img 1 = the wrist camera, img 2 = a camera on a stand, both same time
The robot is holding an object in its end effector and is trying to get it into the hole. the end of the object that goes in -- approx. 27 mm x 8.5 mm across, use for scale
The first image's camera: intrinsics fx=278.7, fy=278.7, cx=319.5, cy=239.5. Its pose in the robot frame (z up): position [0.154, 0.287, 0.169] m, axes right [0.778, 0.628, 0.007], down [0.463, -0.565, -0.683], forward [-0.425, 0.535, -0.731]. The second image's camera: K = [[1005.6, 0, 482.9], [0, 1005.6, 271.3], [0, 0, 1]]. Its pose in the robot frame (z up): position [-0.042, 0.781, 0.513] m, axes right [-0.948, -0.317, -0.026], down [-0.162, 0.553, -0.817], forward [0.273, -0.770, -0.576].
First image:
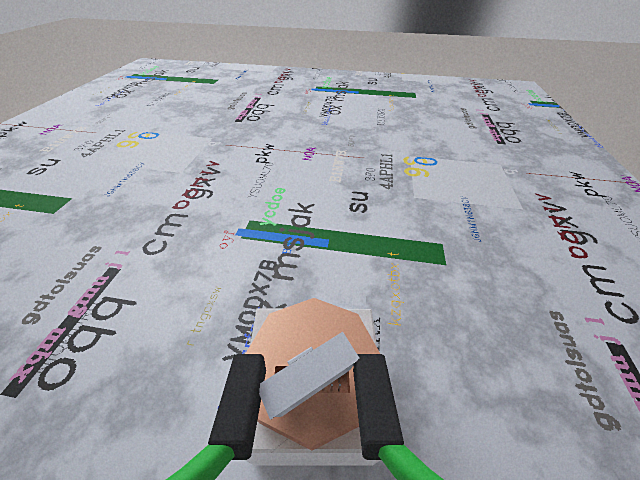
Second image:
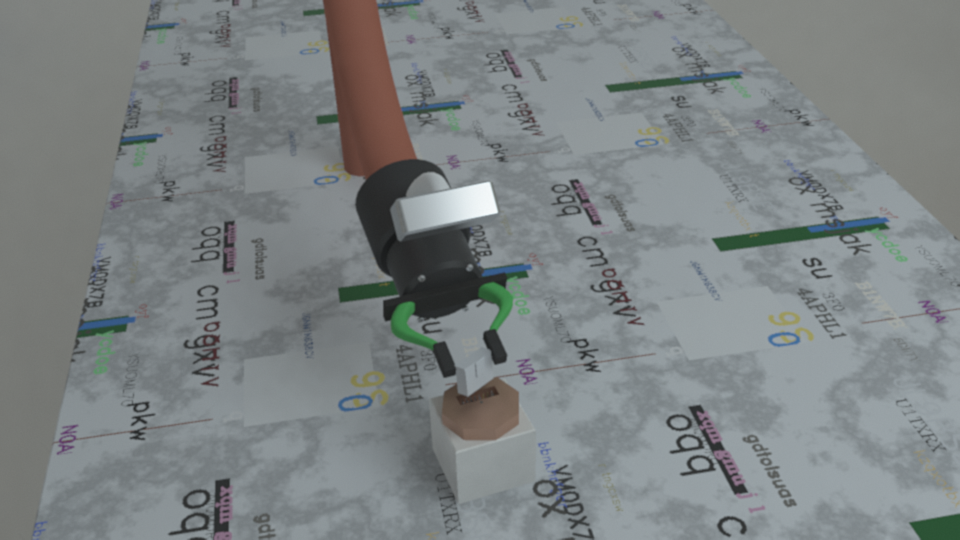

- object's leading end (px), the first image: x=311, y=380
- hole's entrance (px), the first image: x=311, y=379
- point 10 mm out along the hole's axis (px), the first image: x=311, y=369
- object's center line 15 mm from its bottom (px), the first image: x=309, y=374
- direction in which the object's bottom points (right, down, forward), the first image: [0.00, 0.53, 0.85]
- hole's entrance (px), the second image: x=477, y=395
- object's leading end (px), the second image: x=476, y=385
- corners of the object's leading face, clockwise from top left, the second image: x=458, y=393, x=483, y=374, x=493, y=378, x=468, y=396
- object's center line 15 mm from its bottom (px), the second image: x=474, y=366
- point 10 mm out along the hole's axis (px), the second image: x=477, y=384
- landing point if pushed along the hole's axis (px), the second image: x=476, y=393
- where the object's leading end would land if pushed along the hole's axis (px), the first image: x=311, y=386

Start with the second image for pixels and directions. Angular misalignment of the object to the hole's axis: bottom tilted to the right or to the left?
right

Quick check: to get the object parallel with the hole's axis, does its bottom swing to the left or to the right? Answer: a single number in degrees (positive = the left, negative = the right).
+3

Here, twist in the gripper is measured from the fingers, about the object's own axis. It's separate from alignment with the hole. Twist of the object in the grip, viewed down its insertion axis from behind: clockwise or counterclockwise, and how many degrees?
Counterclockwise 31°

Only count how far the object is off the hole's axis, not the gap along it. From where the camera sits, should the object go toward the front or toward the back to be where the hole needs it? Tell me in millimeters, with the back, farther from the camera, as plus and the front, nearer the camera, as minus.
-2.3 mm

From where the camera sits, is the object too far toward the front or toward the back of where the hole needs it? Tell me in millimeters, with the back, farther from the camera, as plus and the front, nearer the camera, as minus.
+2.3 mm

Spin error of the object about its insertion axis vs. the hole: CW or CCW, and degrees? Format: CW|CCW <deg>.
CCW 31

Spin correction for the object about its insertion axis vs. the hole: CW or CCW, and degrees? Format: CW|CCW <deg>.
CW 31

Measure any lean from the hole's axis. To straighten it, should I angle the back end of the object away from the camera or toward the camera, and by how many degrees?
Toward the camera, 10 degrees
